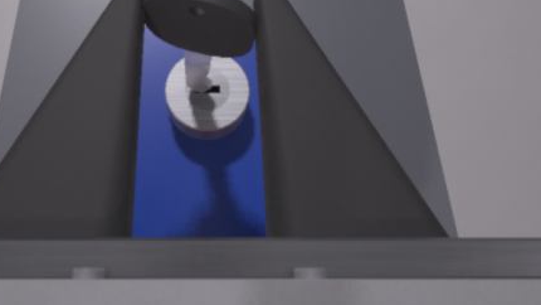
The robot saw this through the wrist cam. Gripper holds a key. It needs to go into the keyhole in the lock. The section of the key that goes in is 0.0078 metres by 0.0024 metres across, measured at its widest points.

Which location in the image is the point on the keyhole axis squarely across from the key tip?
(207, 88)
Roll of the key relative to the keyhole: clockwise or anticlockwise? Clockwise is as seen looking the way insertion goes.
clockwise
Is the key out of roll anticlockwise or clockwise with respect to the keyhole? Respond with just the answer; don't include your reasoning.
clockwise
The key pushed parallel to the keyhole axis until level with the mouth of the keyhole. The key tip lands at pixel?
(199, 88)
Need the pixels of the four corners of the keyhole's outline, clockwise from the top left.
(194, 84), (220, 84), (220, 93), (194, 93)
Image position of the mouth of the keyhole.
(207, 88)
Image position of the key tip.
(199, 88)
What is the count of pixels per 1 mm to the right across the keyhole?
3.2
